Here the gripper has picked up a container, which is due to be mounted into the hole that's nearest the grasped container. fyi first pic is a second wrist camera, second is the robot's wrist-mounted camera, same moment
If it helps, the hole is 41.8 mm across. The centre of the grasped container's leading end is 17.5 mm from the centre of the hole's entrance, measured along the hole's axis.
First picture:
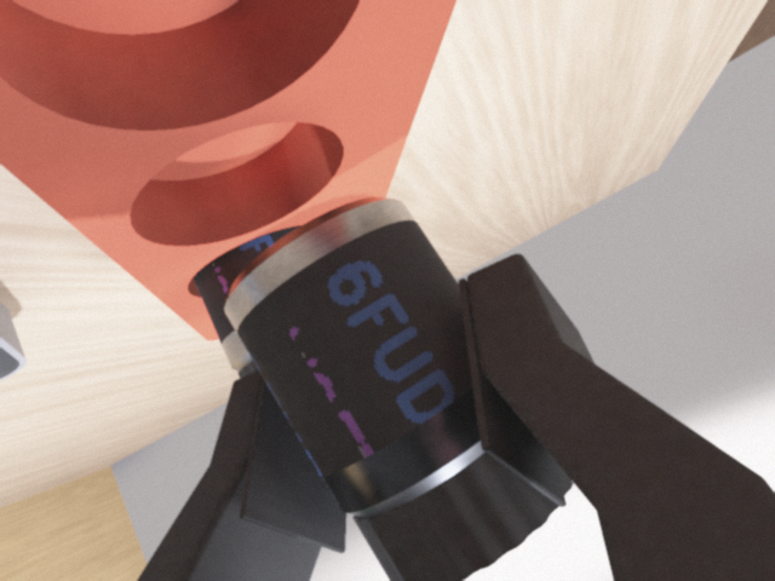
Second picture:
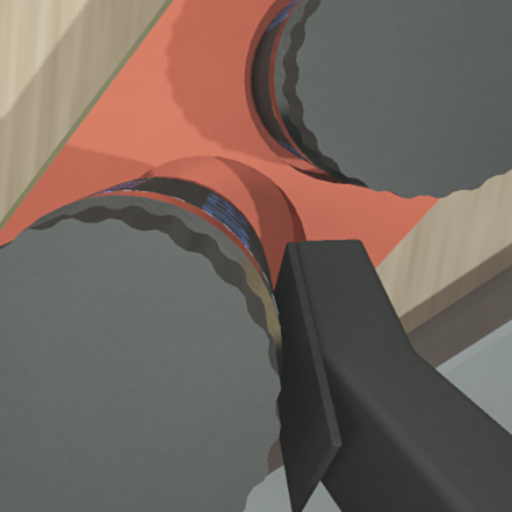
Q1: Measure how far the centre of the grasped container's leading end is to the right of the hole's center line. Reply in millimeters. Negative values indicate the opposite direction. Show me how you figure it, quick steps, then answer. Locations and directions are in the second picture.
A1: Leading end at (162, 278), hole at (202, 257)
Gap along the axis ≈ 17.5 mm
Pushed straight in, it lands at (165, 254)
Its miss has a component of 37.1 px to the left
Scale that way ≈ 4.94 px/mm
Offset = 37.1 / 4.94 = 7.5 mm
Answer: -7.5
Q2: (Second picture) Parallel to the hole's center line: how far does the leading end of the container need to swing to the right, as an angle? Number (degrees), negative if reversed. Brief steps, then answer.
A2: Leading end at (162, 278)
50 mm back along its center line: (103, 382)
If it were straight, that would be at (148, 417)
The difference has a component of 45.5 px to the left
At about 9.73 px/mm, that's 45.5 / 9.73 = 4.7 mm
Its rear end leans asin(4.7 / 50) = 5° that way, so its leading end points to the right
Answer: -5
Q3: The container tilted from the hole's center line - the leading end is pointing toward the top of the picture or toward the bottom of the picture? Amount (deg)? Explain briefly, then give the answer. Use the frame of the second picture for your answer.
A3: Leading end at (162, 278)
50 mm back along its center line: (103, 382)
If it were straight, that would be at (148, 417)
The difference has a component of 31.3 px toward the top of the picture
At about 9.05 px/mm, that's 31.3 / 9.05 = 3.5 mm
Its rear end leans asin(3.5 / 50) = 4° that way, so its leading end points toward the bottom of the picture
Answer: down, 4 degrees
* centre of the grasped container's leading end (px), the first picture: (313, 252)
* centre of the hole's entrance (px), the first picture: (244, 192)
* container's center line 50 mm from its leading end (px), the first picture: (468, 499)
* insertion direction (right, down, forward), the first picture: [-0.43, -0.89, 0.17]
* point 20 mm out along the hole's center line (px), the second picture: (205, 287)
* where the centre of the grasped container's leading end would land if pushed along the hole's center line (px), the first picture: (274, 170)
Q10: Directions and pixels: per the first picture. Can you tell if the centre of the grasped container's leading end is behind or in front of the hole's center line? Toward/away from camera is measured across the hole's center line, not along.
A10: in front
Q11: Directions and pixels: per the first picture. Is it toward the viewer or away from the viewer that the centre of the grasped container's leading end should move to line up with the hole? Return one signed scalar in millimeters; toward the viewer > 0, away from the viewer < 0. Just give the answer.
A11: -3.4
